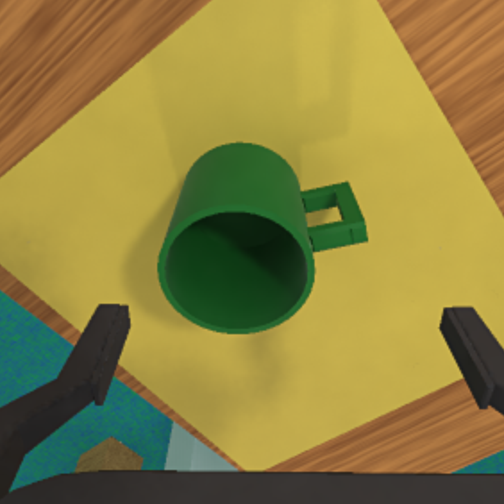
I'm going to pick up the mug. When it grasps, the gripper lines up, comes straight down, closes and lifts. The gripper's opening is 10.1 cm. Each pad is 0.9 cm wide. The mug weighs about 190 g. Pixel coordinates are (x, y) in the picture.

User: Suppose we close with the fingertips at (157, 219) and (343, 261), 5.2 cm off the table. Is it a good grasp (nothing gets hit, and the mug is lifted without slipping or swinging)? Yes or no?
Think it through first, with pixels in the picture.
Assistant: Way in: clear.
The fingers overlap it by 2.8 cm from their tips.
Width at the pads: 7.3 cm
Once gripped, the pads press on it head-on.
Weight: about 190 g
Center of mass: (250, 223), 0.5 cm horizontally from the middle of where it's gripped
The pads can hold that.
Answer: Yes
